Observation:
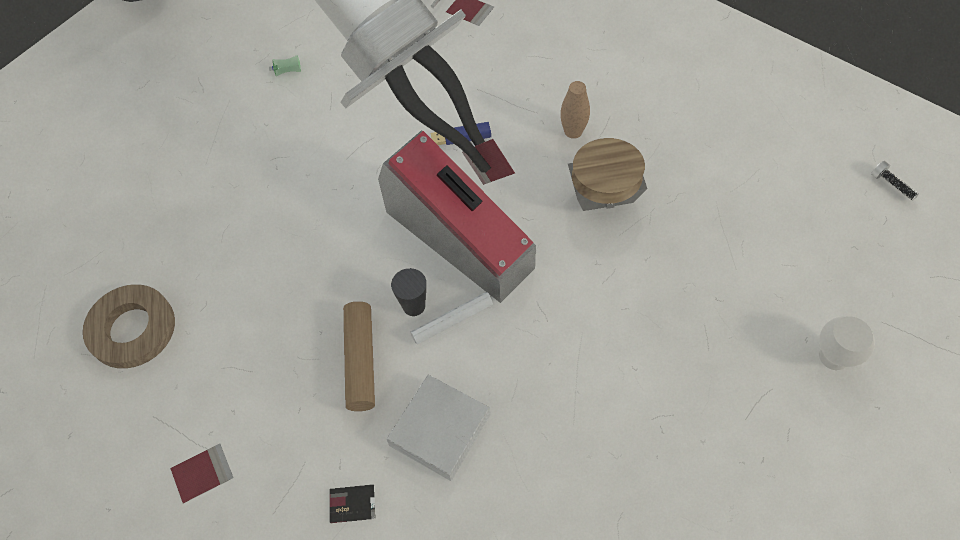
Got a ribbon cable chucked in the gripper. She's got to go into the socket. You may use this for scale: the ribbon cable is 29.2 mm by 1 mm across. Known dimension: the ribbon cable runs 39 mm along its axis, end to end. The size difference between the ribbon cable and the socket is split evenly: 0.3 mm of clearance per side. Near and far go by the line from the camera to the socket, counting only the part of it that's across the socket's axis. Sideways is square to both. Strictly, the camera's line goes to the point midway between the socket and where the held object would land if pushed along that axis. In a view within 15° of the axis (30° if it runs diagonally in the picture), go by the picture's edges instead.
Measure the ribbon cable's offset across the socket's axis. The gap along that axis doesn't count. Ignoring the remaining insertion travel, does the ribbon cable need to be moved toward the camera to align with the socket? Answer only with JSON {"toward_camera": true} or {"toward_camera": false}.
{"toward_camera": true}
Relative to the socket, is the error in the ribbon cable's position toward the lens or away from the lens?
Away from the lens
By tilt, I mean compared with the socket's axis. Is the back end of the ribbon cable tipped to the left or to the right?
right
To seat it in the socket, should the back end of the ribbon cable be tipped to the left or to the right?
left
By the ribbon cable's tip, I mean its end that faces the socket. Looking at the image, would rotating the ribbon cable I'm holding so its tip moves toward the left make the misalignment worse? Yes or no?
Yes
